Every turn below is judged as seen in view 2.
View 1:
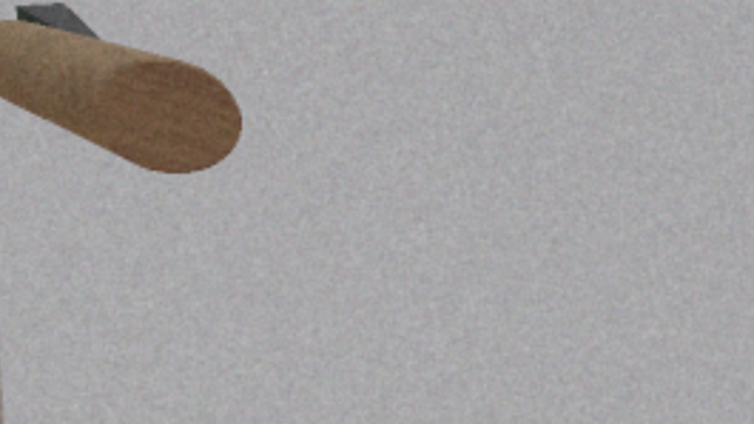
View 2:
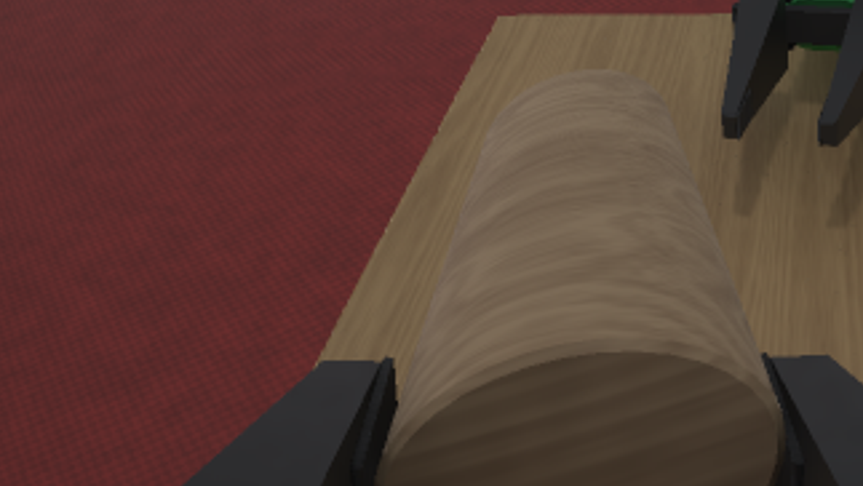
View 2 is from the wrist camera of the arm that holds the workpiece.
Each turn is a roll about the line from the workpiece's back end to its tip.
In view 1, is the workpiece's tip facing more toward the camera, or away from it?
toward

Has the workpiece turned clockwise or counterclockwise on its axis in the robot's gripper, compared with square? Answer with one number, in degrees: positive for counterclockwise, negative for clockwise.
+19

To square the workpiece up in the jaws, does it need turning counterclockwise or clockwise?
clockwise
